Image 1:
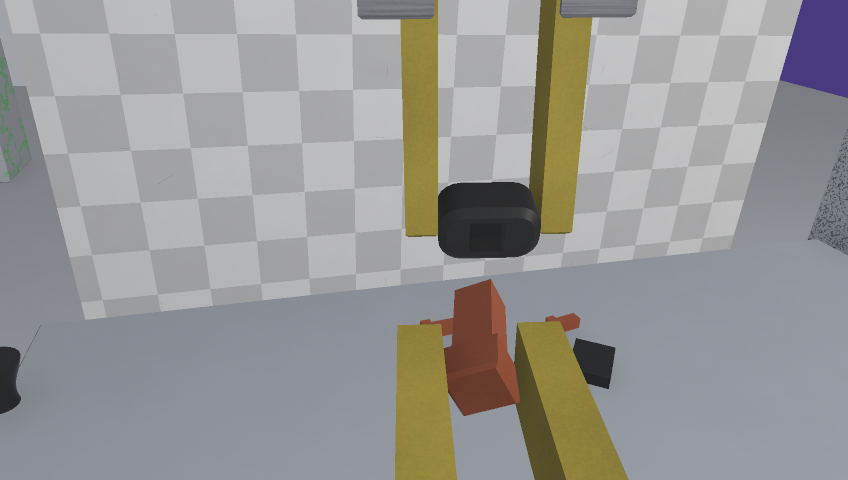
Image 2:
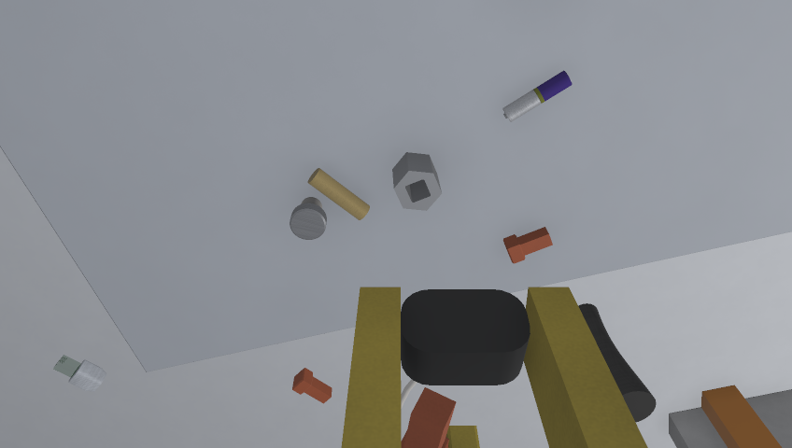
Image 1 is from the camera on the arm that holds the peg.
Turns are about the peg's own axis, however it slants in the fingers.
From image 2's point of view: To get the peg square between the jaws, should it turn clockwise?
No

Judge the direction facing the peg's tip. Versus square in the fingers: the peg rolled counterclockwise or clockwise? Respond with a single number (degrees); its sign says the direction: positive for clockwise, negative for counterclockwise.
26

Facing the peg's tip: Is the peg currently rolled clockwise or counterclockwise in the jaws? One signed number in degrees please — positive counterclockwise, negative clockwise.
-26
